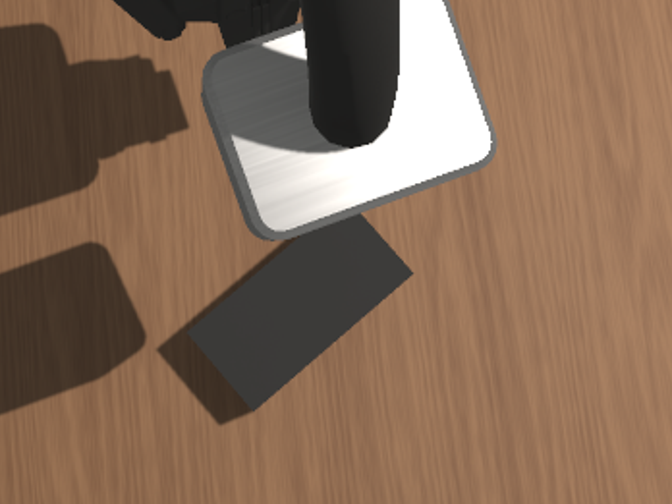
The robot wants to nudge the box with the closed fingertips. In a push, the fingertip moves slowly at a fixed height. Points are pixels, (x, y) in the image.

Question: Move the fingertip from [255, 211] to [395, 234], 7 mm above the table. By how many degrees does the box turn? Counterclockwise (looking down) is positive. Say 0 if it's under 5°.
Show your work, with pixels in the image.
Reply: In the image, it goes mostly right.
The center of mass is at [299, 306].
The push's line passes above the center of mass.
Pushing right, above the center of mass, turns it clockwise.
Answer: -33
